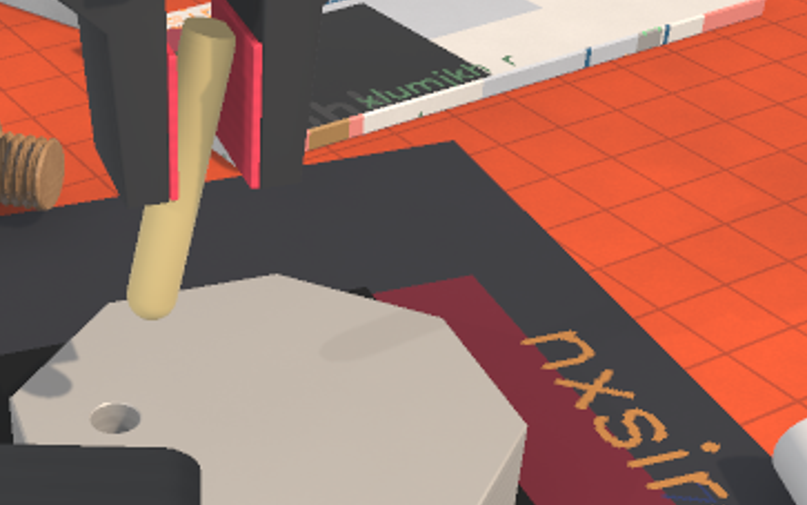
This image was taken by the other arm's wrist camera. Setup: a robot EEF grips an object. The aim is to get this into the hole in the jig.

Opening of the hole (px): [115, 417]
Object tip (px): [147, 316]
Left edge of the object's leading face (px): [136, 314]
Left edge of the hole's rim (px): [90, 418]
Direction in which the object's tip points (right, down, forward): [-0.19, 0.81, 0.56]
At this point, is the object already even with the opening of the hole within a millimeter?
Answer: No
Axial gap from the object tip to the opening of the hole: 21.6 mm
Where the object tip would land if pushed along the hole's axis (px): [150, 428]
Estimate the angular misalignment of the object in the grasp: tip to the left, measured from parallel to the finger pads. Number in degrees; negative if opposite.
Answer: 13
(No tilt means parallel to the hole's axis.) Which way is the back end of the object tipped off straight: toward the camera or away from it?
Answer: The back end is tipped away from the camera.
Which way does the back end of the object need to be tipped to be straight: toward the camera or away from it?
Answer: The back end needs to be tipped toward the camera.
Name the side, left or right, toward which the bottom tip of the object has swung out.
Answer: left
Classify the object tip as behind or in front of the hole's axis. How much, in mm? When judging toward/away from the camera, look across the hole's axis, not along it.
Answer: 3.2 mm in front
